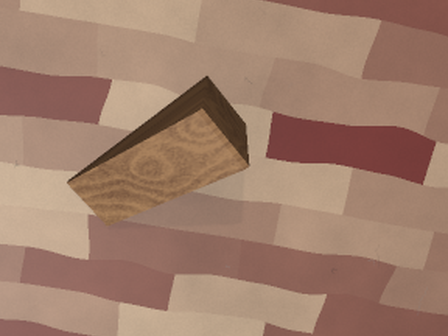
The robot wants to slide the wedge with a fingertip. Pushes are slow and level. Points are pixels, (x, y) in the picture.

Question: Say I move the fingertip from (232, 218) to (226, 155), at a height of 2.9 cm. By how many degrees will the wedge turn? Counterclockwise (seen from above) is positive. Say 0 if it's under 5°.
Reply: 20
